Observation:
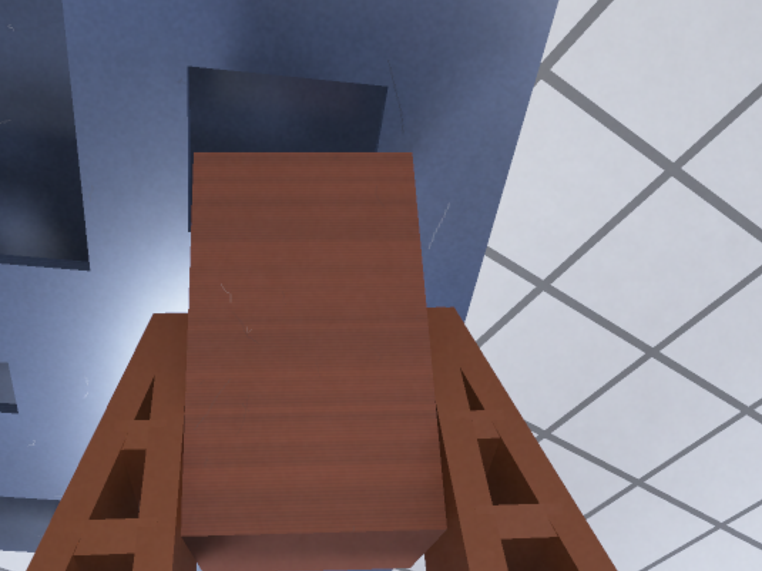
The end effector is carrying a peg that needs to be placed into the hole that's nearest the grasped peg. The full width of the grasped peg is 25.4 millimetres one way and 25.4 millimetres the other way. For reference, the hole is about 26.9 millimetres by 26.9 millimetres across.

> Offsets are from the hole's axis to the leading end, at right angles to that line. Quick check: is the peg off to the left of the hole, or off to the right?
It's off to the right.
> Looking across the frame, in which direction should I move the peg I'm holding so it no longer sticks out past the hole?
To the left.
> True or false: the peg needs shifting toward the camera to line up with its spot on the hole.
False
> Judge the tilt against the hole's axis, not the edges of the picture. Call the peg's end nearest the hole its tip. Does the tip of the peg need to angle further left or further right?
Further right
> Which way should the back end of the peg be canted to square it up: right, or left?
It should be canted left.
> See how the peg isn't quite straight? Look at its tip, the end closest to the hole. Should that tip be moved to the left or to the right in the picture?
Right
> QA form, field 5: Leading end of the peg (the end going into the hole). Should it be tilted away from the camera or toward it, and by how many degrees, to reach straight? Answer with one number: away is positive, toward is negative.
24°
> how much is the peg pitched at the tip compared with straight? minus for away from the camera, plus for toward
+24°
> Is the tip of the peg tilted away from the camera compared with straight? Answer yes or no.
no
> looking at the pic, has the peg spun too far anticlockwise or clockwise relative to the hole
anticlockwise
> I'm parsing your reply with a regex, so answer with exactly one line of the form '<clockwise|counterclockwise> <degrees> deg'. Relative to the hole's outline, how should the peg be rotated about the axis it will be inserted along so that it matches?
clockwise 4 deg
